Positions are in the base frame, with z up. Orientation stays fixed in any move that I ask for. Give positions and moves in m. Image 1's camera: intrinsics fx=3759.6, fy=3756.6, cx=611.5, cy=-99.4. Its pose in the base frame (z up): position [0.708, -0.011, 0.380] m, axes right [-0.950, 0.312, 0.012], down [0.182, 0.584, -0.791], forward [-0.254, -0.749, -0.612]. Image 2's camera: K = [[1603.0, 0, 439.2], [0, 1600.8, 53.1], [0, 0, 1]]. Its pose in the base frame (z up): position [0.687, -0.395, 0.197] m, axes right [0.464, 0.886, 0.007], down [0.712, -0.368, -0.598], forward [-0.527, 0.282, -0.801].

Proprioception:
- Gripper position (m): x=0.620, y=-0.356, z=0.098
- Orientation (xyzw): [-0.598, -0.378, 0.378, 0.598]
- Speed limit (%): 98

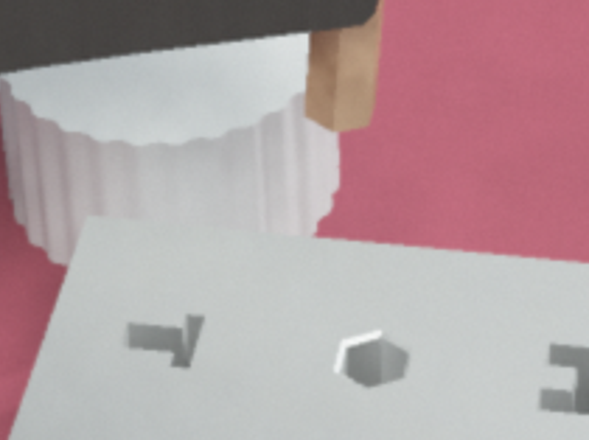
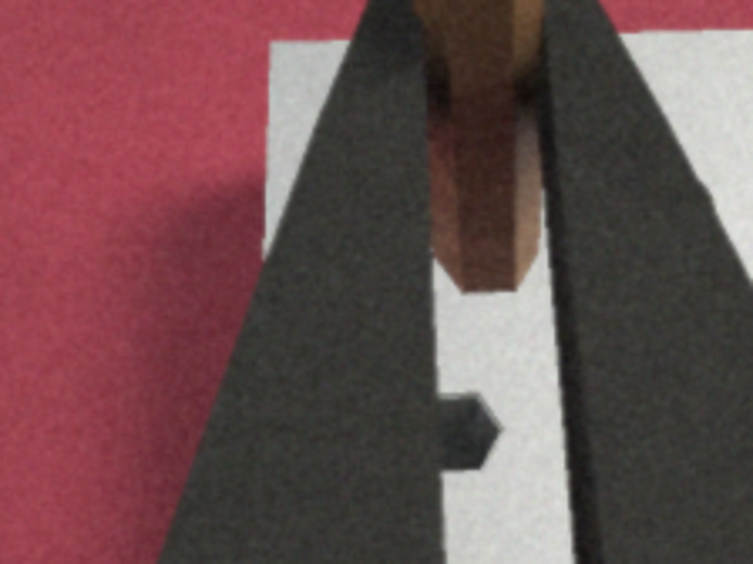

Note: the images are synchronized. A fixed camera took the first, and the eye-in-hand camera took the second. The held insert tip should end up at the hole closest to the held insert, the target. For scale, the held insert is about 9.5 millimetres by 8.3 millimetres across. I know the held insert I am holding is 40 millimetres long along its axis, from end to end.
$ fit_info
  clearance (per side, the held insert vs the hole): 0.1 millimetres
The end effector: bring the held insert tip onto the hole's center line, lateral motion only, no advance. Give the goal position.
x=0.617, y=-0.356, z=0.098
